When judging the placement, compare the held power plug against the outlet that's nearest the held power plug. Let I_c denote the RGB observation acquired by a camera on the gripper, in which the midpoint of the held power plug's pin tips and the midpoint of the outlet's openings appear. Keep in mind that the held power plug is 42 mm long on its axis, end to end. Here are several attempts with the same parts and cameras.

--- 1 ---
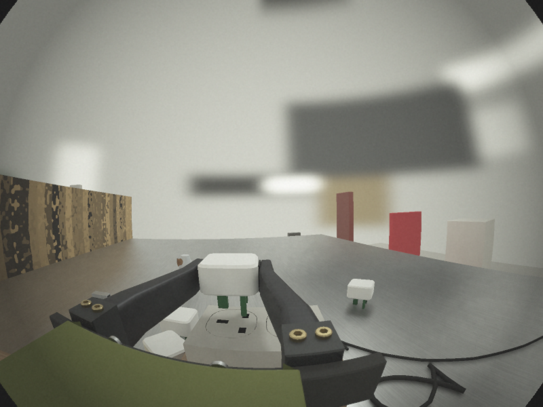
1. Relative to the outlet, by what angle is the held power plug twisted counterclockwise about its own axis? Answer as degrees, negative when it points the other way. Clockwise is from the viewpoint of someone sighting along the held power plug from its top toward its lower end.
4
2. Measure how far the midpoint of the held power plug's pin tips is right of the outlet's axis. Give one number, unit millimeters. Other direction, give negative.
1.9
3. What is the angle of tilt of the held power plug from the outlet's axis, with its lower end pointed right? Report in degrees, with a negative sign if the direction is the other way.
0
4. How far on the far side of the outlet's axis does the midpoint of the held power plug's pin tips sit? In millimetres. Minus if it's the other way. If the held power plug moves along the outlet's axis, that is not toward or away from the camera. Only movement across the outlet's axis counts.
7.5
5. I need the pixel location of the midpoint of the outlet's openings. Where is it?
[231, 322]
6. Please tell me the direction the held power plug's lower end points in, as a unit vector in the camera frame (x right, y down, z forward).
[0.02, 1.00, -0.02]
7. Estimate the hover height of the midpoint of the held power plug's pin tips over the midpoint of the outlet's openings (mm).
9.1 mm

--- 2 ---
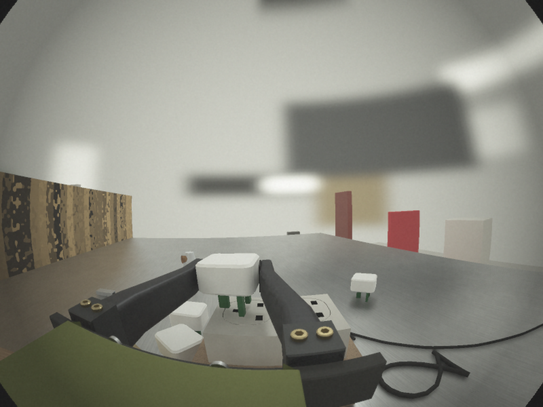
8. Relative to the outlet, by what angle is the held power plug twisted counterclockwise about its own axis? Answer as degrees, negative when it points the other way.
-6
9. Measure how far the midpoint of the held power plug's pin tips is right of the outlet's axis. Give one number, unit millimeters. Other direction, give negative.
-10.8
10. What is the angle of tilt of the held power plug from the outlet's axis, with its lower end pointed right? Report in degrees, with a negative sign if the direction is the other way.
2
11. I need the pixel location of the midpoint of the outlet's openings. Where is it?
[247, 311]
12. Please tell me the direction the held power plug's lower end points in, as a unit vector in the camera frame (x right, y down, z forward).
[0.06, 1.00, -0.03]
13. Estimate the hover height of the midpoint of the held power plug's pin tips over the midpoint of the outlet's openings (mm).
3.2 mm

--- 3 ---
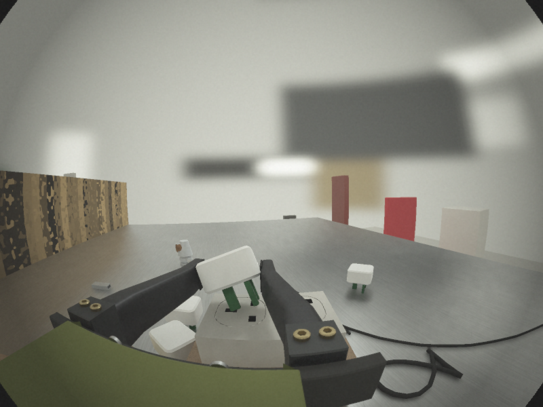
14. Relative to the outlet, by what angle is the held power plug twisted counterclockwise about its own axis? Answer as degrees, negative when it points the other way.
5
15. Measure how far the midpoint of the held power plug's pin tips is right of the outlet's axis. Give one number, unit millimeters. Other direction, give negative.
3.8
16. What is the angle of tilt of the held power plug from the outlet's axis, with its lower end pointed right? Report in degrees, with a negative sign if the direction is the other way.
18
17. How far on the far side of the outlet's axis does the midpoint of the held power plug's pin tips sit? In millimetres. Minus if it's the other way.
-3.3
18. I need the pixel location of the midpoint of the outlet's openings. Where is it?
[240, 310]
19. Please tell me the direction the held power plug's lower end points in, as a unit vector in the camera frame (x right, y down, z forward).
[0.38, 0.89, -0.26]
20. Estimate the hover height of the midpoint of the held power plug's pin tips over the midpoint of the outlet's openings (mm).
5.9 mm

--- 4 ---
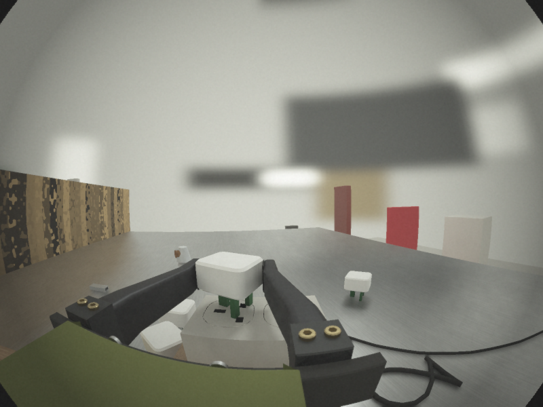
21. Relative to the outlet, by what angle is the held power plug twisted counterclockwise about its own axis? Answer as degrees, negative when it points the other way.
-22
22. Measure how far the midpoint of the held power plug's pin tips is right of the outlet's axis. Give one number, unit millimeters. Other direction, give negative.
2.6
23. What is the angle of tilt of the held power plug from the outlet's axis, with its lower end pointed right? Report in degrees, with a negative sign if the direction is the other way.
-1
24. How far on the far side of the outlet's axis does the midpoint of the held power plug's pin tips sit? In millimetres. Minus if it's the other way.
5.7
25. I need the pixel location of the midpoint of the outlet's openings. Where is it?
[229, 311]
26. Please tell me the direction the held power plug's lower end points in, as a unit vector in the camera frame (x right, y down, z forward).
[0.00, 1.00, 0.01]
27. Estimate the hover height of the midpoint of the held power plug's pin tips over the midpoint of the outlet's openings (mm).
0.4 mm

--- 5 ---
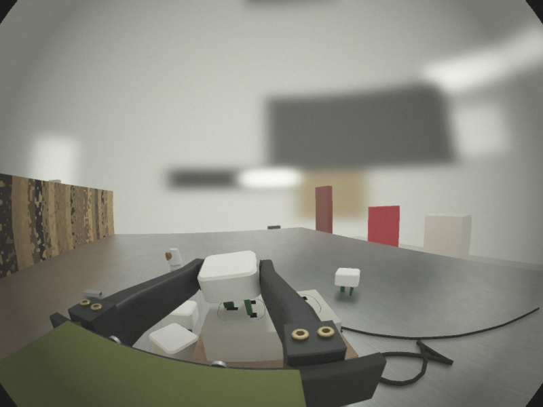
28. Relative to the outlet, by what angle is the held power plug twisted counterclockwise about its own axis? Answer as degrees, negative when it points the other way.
0
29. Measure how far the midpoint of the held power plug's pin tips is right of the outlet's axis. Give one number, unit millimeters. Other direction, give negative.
-2.3
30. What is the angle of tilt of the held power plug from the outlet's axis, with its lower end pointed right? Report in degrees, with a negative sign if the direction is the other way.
8
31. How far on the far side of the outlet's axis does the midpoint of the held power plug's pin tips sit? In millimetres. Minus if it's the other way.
1.4
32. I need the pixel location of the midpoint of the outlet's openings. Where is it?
[241, 308]
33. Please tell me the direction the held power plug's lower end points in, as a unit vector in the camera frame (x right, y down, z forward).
[0.12, 0.97, 0.21]
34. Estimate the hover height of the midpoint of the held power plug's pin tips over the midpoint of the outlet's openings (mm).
2.3 mm

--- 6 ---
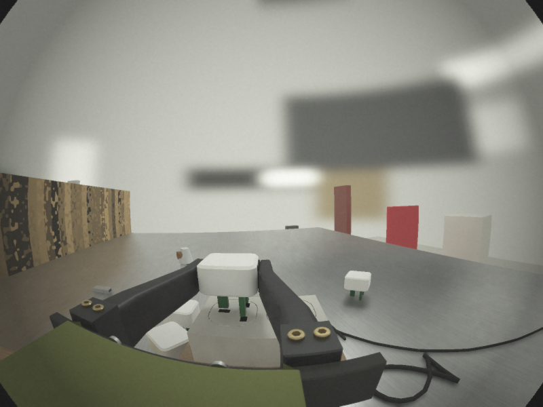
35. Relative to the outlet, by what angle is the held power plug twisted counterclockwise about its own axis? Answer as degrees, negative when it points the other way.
0
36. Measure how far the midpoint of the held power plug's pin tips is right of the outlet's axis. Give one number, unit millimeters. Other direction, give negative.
0.0
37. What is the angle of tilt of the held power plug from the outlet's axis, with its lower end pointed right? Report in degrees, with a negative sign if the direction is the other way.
0
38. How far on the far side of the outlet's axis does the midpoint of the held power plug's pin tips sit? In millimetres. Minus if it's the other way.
0.0
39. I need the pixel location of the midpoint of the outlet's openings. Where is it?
[233, 311]
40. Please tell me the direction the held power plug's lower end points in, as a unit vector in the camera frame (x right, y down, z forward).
[0.02, 1.00, 0.01]
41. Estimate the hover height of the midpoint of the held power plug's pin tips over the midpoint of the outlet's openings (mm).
3.5 mm

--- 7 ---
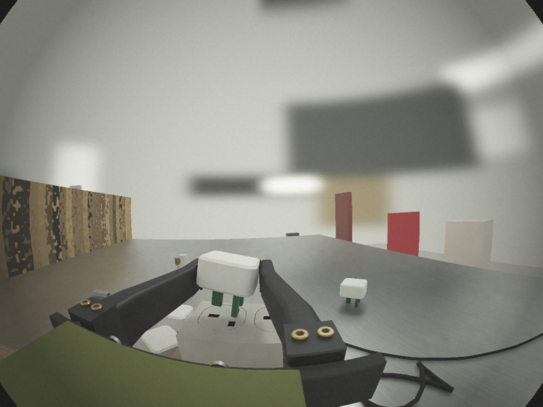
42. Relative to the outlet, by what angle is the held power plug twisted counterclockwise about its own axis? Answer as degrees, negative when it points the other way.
-3
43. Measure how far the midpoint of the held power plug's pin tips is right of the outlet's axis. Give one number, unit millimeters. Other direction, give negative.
3.3
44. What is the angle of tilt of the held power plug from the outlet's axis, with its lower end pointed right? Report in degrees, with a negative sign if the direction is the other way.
-10
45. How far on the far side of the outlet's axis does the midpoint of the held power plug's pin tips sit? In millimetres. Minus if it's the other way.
-4.5
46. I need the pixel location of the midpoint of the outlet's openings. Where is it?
[222, 316]
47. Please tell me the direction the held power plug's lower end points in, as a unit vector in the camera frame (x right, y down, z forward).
[-0.15, 0.98, -0.10]
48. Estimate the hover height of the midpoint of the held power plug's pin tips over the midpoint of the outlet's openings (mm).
10.8 mm

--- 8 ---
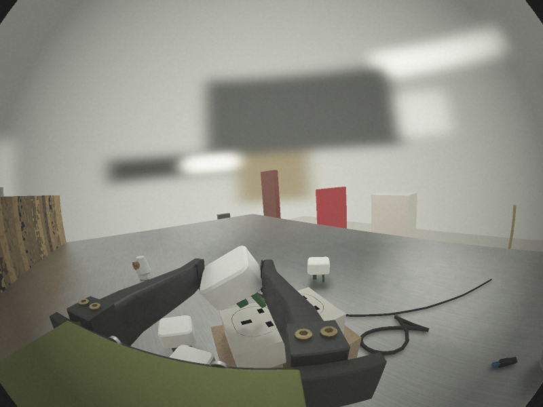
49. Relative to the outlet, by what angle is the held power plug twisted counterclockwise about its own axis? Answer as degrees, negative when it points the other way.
-15
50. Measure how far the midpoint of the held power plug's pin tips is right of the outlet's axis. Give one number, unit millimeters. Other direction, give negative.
0.1
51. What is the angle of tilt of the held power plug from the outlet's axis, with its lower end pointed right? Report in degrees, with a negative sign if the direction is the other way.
27
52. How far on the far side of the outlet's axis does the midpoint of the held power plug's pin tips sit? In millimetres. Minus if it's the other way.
-0.1
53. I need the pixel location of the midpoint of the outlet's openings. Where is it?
[254, 320]
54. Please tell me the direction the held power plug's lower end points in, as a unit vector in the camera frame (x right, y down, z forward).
[0.49, 0.82, 0.30]
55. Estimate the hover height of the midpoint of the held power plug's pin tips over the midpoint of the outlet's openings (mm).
20.6 mm
